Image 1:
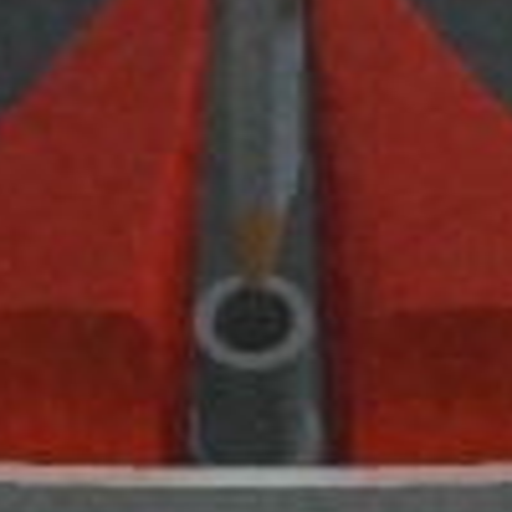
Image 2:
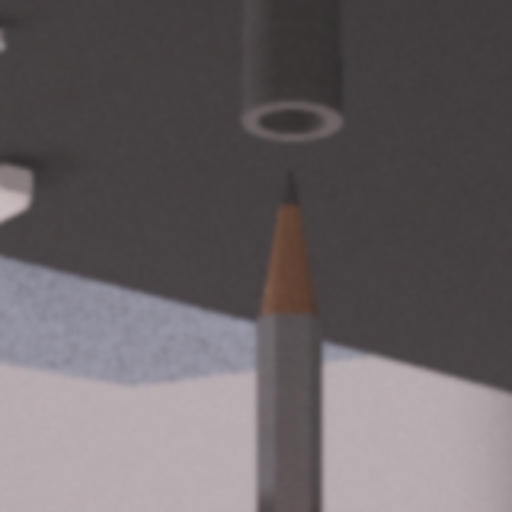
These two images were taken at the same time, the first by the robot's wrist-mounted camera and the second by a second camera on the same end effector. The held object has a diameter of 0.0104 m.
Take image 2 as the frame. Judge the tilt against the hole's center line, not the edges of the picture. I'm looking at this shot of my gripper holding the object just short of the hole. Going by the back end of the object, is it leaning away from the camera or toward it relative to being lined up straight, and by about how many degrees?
Away from the camera, 3°
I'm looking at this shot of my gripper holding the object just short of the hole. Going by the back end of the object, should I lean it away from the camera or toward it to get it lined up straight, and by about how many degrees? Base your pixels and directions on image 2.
Toward the camera, 3°
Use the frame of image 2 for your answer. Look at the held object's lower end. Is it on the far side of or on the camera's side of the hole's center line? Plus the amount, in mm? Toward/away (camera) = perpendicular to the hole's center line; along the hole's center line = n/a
camera's side, 6.7 mm
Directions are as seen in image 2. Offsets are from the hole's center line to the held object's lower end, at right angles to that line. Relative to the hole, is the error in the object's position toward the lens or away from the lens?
Toward the lens
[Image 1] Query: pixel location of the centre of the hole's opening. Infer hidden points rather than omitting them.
[253, 319]
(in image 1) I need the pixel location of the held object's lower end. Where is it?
[255, 309]
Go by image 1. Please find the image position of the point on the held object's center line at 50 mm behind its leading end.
[255, 25]
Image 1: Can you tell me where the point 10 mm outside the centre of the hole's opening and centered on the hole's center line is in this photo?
[252, 277]
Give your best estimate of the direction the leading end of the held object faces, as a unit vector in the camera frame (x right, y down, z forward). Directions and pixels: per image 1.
[0.00, 0.80, 0.60]
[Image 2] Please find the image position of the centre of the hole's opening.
[292, 122]
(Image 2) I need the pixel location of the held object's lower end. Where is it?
[290, 172]
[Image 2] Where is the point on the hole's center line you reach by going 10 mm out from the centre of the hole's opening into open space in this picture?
[292, 177]
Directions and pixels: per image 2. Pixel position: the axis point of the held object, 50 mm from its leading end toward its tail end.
[289, 484]
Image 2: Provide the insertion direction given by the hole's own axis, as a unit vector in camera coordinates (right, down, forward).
[0.00, -0.99, 0.13]
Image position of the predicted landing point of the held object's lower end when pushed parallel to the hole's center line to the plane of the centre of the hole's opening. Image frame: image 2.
[290, 106]
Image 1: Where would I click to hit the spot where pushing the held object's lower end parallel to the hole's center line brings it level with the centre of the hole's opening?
[255, 358]
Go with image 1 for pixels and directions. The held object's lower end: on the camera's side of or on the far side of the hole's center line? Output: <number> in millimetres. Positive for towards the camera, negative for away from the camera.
6.7
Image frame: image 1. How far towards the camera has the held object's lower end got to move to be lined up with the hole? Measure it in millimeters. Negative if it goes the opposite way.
-6.7
